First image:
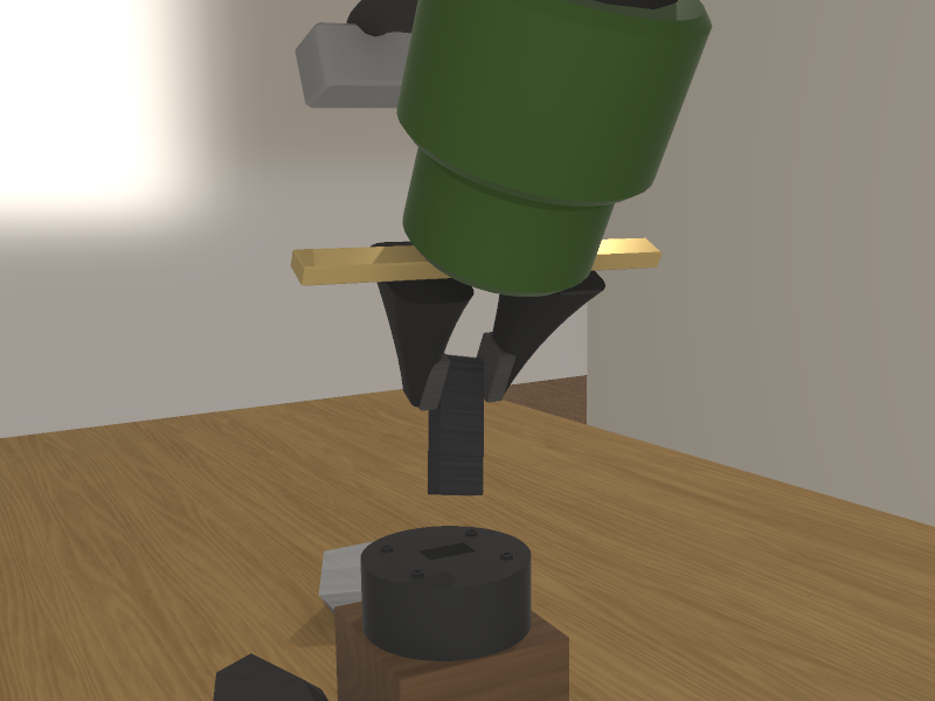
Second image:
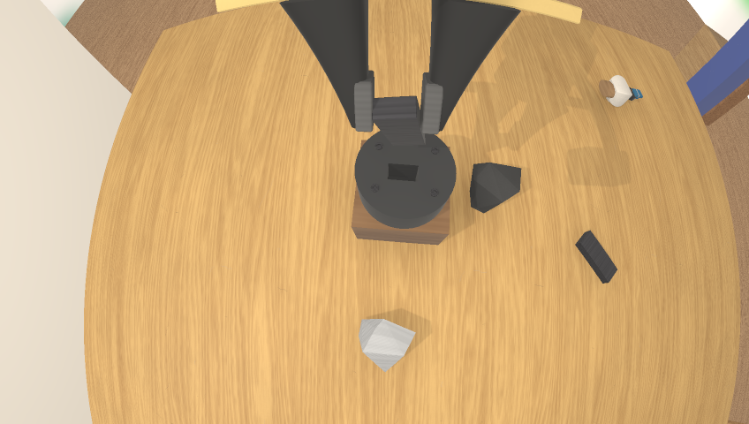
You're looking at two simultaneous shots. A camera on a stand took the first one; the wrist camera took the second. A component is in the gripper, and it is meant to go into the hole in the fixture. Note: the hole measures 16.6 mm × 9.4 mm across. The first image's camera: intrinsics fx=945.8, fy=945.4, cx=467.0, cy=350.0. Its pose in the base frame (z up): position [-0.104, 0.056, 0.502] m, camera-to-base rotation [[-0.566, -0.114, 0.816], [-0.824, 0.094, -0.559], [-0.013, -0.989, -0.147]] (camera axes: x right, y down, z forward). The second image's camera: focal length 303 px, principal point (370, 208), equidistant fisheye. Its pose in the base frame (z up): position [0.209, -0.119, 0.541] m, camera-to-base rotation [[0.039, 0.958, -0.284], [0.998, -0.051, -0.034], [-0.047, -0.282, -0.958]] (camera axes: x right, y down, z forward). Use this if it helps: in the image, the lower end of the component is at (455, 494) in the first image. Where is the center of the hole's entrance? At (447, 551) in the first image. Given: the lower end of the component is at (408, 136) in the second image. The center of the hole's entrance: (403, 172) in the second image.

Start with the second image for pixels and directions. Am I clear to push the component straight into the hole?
No. Tilt the component's top 8.4 degrees right and 17.7 degrees to the far side, pivoting on its lower end. Turn it 2.4 degrees clockwise, as seen from its top. Shift the component 0.06 cm left and 0.95 cm to the near side. Then guide it straight in.
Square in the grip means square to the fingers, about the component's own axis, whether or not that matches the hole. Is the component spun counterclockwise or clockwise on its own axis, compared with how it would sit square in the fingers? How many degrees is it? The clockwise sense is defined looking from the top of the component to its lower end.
counterclockwise, 1.5 degrees
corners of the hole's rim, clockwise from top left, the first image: (418, 551), (463, 542), (476, 551), (430, 560)
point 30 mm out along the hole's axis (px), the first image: (445, 462)
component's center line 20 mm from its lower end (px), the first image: (455, 431)
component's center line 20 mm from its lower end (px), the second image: (403, 125)
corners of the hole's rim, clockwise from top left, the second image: (388, 163), (418, 165), (418, 181), (386, 179)
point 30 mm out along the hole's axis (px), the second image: (406, 146)
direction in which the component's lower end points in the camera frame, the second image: [0.24, 0.00, 0.97]
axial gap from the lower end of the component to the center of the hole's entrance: 2.19 cm
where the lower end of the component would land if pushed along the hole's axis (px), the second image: (406, 156)
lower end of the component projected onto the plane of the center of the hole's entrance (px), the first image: (456, 561)
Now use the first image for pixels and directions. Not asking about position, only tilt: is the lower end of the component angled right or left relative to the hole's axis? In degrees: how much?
left, 1.4 degrees
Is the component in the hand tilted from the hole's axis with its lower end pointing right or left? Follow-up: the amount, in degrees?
left, 1.4 degrees
